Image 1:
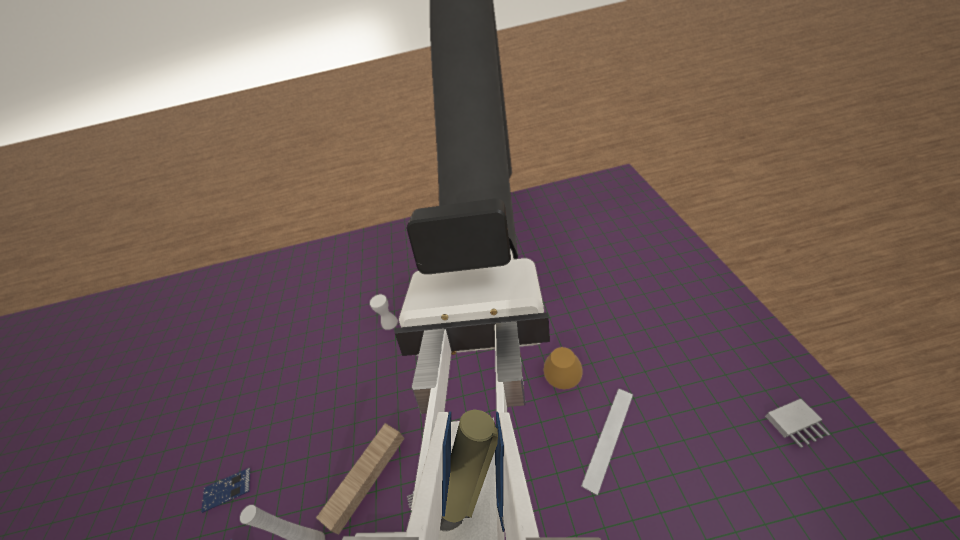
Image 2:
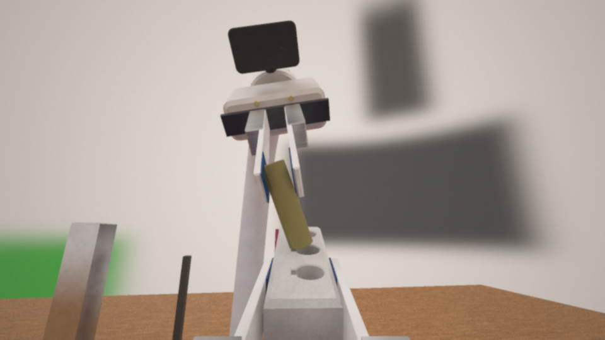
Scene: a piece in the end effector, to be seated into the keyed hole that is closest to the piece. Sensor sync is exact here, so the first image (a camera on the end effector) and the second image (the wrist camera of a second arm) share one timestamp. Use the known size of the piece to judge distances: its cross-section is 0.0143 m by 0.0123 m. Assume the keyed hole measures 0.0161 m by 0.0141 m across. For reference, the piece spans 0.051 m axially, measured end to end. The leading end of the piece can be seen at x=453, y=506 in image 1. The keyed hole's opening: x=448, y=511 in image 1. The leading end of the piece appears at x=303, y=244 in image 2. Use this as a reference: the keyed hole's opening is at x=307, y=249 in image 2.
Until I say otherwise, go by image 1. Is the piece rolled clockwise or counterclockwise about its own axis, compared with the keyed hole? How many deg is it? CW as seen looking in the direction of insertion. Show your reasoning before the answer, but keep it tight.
Across its tip, its midline runs from x=437, y=499 to x=468, y=512
Matched to the keyed hole, that would run from x=436, y=504 to x=469, y=508
So it's rolled about 15° clockwise
Answer: clockwise, 15 deg
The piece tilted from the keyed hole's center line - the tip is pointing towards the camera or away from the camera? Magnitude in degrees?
away, 11 deg
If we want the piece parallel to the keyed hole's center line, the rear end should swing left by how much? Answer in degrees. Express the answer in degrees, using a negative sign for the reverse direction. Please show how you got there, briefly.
Tip at x=453, y=506
50 mm back along its center line: x=477, y=426
If it were straight, that would be at x=428, y=414
The difference has a component of 42.8 px right
At about 2.98 px/mm, that's 42.8 / 2.98 = 14.4 mm
Its rear end leans asin(14.4 / 50) = 17° that way, so its tip points left
Answer: 17
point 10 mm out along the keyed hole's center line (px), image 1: x=443, y=495
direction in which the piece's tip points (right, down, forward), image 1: [-0.19, 0.85, 0.50]
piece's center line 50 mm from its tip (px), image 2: x=274, y=164
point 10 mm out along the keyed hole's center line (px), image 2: x=307, y=232
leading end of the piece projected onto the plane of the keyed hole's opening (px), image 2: x=303, y=249
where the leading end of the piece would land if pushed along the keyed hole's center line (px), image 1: x=454, y=510
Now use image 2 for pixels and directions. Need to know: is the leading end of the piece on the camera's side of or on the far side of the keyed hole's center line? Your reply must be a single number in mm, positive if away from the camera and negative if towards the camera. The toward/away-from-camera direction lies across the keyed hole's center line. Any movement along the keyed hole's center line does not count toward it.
-0.3
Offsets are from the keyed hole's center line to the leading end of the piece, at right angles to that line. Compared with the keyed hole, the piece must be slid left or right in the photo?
Right
